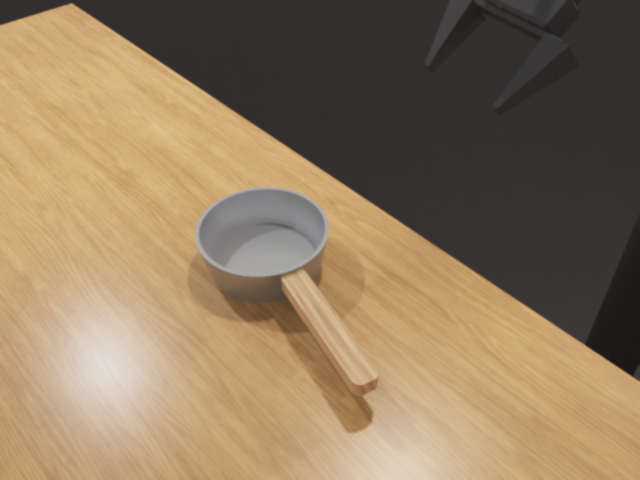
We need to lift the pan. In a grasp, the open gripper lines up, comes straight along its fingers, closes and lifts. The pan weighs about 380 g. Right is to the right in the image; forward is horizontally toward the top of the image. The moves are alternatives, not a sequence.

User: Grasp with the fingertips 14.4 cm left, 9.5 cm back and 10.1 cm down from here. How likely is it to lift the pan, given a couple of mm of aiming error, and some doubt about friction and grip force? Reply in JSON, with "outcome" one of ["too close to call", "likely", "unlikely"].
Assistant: {"outcome": "unlikely"}

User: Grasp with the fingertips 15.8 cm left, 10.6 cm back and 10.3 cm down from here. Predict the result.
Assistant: A finger hits the pan on the way in.

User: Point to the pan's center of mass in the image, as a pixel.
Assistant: [269, 256]
